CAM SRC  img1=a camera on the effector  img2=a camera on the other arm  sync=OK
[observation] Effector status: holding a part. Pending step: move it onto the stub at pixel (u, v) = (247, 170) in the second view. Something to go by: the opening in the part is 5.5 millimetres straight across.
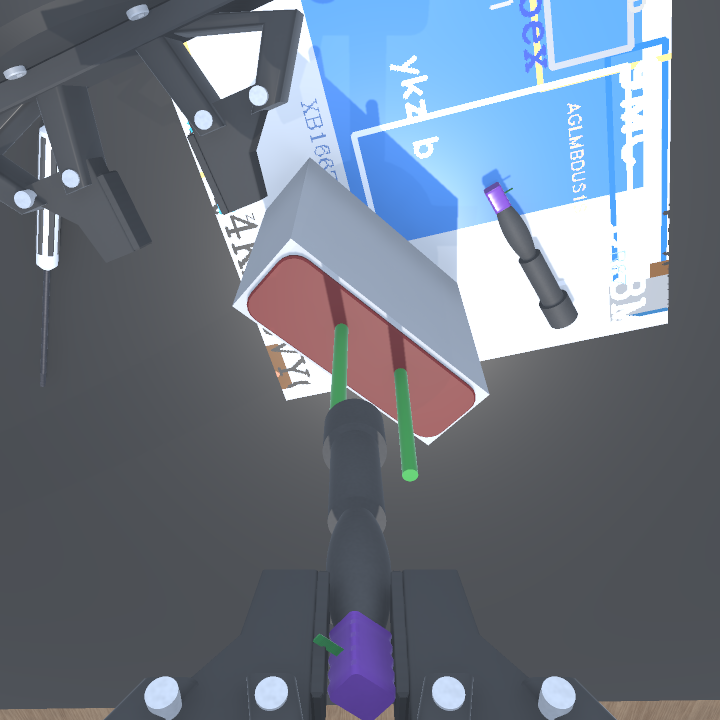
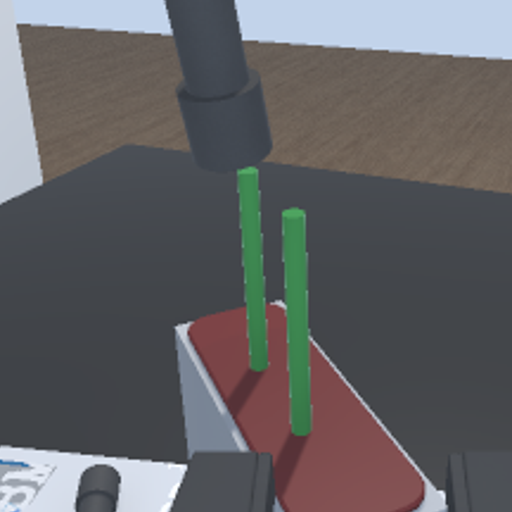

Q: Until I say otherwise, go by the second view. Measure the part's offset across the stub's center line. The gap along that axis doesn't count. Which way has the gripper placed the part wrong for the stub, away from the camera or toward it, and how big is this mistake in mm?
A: Toward the camera, 39.8 mm.
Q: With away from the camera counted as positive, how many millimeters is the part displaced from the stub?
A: -39.8 mm
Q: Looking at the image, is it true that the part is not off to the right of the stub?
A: Yes
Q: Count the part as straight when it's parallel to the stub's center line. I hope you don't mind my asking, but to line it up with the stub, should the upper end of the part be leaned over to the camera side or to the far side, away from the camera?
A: Far side
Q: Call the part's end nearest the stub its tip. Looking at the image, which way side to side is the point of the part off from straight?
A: Right
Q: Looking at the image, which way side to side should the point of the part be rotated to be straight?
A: Left
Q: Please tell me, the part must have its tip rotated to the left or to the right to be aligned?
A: To the left.
